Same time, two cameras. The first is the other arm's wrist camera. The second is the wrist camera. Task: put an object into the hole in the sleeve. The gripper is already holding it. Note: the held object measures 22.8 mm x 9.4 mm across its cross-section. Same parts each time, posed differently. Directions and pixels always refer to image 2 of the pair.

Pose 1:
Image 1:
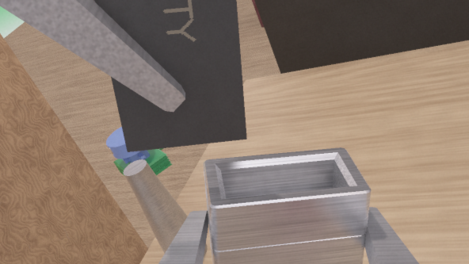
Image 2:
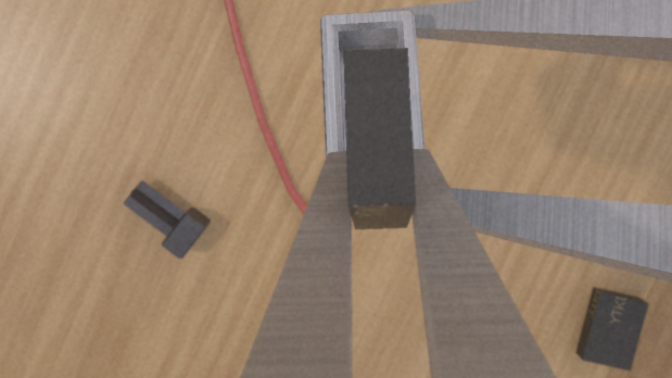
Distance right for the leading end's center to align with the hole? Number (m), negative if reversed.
-0.0017
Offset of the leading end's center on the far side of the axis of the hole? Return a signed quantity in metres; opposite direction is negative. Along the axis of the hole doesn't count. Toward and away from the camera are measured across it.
-0.0194
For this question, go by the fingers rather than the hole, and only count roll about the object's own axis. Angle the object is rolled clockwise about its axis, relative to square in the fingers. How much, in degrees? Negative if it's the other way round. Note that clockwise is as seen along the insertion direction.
0
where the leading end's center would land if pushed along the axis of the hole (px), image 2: (378, 179)

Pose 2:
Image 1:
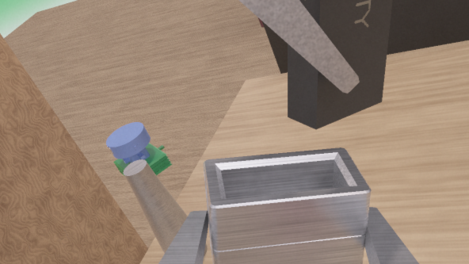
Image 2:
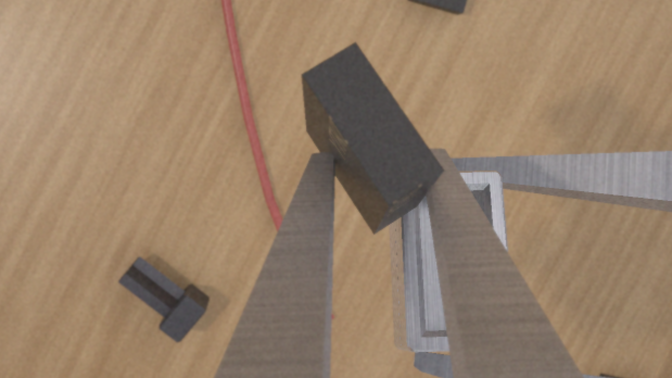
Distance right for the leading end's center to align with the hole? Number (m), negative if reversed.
0.0181
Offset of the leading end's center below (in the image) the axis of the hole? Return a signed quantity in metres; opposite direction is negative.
-0.0156
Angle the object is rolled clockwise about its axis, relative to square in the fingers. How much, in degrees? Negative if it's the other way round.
-31
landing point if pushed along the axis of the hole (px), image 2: (359, 175)
